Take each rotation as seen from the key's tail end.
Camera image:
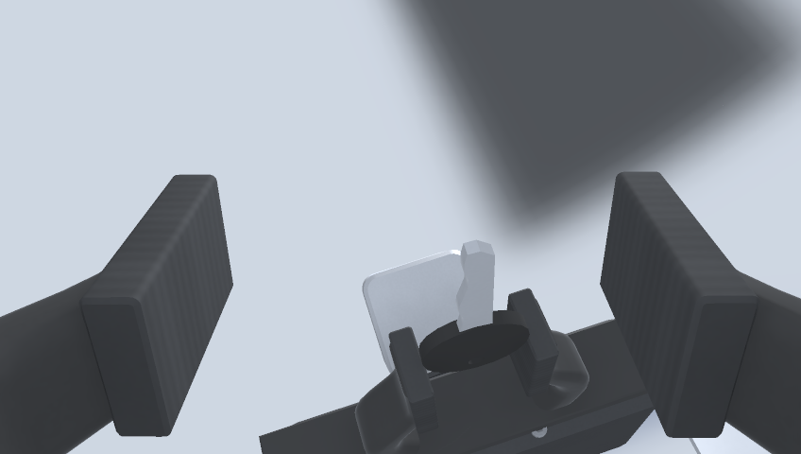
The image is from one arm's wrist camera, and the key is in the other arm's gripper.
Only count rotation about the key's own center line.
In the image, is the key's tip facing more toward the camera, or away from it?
Toward
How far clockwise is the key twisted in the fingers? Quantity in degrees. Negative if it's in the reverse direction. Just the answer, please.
-3
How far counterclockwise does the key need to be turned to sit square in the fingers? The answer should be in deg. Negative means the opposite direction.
-3
